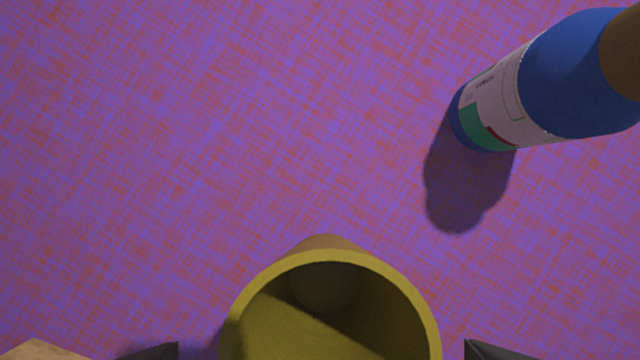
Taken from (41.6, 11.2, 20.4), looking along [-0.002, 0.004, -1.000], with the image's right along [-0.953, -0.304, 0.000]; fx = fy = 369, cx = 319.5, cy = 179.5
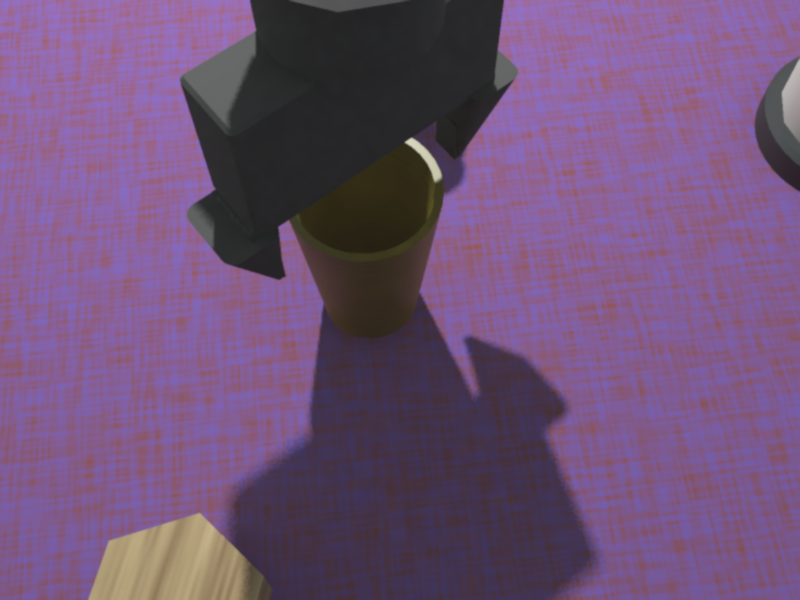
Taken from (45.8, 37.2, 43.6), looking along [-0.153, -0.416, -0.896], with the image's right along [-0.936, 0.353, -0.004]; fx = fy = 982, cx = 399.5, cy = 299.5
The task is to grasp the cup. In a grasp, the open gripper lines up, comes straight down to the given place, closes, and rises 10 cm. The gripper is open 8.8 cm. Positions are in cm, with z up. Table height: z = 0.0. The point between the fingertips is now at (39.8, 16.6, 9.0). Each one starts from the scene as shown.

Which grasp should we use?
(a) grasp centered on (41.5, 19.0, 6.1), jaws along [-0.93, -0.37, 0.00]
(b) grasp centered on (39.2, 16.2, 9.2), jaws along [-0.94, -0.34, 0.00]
(b)

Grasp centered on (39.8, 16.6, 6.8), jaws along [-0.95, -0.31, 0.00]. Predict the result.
It's held firmly, and lifts cleanly.

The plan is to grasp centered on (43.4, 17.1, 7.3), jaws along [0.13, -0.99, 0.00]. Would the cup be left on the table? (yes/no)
yes

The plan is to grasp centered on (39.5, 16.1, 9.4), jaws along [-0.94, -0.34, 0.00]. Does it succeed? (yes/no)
yes

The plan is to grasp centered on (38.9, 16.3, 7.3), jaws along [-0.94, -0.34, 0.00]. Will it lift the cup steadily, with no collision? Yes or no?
Yes

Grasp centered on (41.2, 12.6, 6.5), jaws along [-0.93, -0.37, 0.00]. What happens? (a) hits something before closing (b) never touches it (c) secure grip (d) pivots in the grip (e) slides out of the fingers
e

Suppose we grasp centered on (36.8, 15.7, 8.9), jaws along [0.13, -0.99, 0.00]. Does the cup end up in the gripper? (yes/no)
no

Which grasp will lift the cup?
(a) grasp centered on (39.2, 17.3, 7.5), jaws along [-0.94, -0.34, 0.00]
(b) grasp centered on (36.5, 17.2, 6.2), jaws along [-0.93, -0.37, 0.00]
(a)

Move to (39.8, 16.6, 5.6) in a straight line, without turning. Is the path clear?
Yes

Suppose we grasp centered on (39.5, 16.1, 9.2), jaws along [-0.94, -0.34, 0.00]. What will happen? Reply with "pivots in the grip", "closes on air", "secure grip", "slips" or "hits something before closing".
secure grip
